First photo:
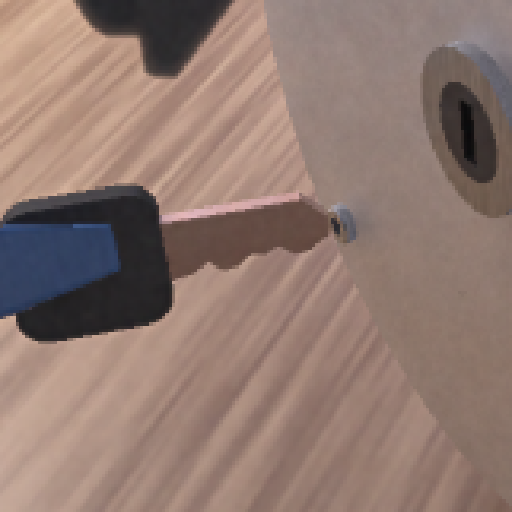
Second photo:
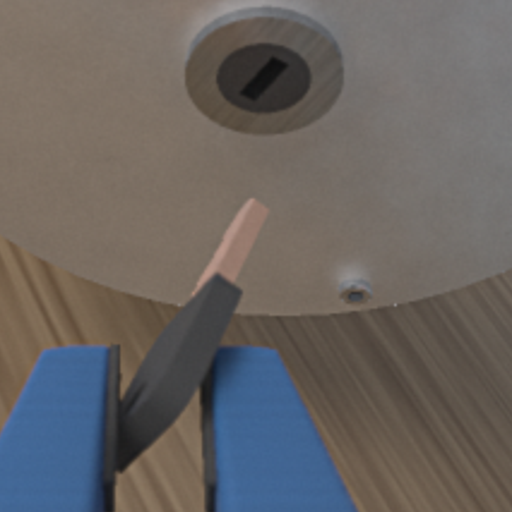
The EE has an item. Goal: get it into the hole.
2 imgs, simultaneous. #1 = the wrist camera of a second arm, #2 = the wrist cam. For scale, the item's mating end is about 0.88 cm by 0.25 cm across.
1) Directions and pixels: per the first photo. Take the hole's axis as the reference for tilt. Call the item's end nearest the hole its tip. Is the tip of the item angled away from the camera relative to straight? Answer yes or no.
no
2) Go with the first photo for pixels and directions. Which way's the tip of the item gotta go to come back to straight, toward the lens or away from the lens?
Away
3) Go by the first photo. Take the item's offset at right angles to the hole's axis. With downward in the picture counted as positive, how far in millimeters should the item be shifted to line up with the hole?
-5 mm
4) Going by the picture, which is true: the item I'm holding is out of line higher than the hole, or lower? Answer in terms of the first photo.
lower
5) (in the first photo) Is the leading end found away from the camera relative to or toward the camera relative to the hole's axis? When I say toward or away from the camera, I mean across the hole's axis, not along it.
away
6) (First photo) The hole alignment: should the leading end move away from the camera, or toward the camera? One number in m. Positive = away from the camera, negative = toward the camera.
-0.002
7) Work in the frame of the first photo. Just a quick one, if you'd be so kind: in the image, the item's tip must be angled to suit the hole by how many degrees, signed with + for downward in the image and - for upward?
-10.5°
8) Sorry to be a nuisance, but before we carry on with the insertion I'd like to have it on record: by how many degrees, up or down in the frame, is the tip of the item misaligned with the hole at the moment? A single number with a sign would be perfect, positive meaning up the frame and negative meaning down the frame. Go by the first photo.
-10.5°
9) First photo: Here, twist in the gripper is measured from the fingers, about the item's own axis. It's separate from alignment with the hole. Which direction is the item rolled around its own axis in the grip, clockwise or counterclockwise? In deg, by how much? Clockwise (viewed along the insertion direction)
clockwise, 28.1°
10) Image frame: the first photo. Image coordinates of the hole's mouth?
(468, 132)
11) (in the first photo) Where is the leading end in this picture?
(327, 221)
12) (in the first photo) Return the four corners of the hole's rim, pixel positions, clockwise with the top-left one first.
(459, 98), (472, 106), (477, 167), (464, 158)
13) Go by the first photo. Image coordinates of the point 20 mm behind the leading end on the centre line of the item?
(166, 249)
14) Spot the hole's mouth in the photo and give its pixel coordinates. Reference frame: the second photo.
(263, 79)
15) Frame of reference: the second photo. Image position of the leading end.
(252, 209)
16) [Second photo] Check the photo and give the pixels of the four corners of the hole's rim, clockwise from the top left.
(272, 55), (289, 64), (255, 101), (238, 93)
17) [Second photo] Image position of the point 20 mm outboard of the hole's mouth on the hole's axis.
(266, 175)
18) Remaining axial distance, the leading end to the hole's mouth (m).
0.022 m
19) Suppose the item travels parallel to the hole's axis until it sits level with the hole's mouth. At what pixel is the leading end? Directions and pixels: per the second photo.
(251, 101)
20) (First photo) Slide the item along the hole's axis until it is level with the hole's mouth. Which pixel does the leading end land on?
(474, 167)
